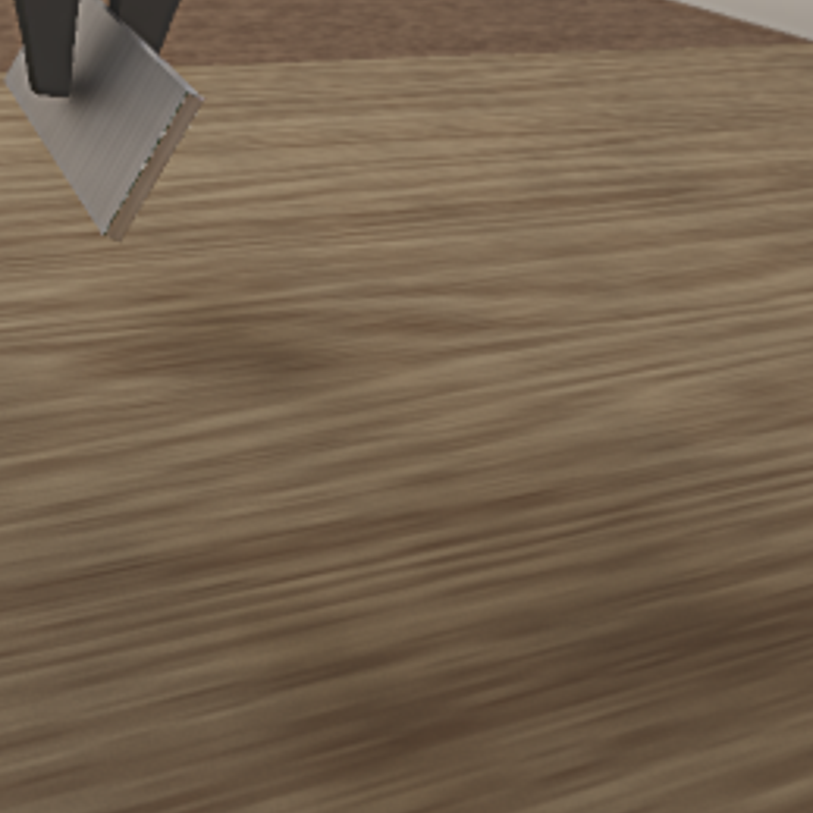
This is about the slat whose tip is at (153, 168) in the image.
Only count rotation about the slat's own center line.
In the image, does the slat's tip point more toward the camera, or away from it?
Toward
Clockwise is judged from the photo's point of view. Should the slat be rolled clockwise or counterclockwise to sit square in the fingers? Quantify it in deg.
Counterclockwise, 18 degrees
